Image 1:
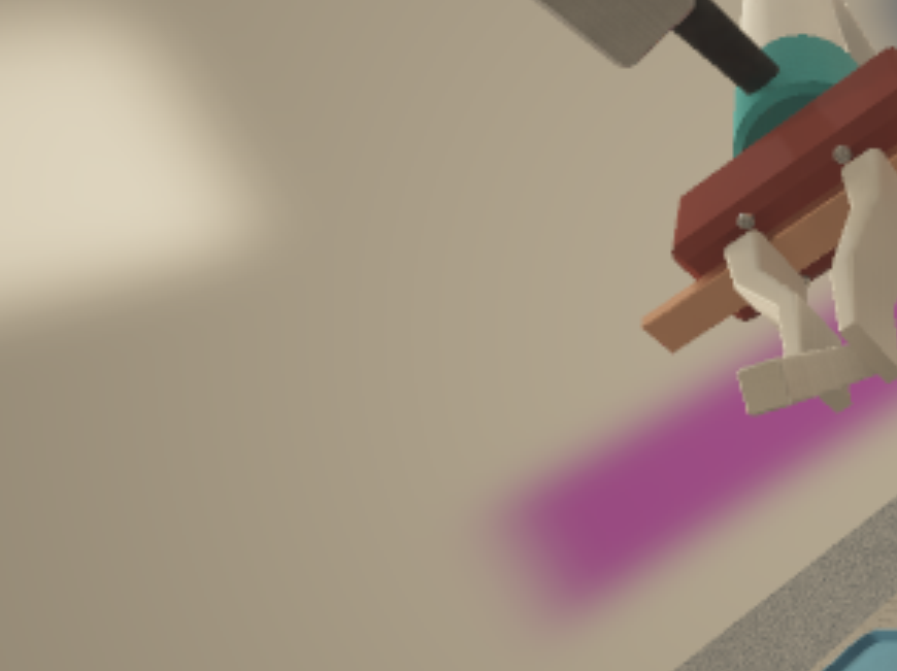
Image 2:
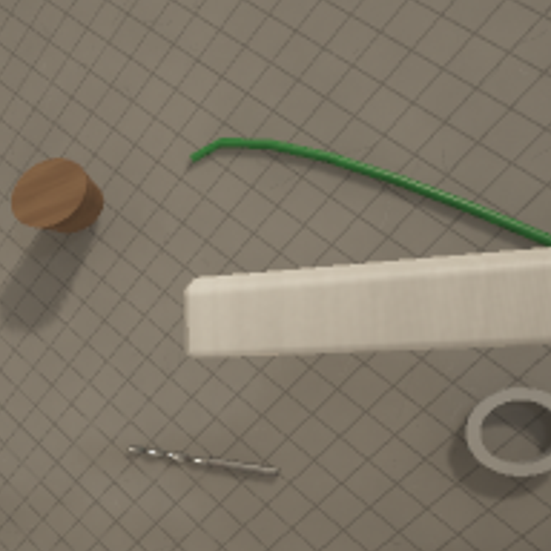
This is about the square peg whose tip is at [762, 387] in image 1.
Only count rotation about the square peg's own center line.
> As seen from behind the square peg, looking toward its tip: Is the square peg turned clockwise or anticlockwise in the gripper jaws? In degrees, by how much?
13 deg anticlockwise
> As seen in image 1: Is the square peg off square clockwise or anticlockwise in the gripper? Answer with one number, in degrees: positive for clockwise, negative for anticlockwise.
13
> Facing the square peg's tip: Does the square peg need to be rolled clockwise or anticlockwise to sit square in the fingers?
anticlockwise
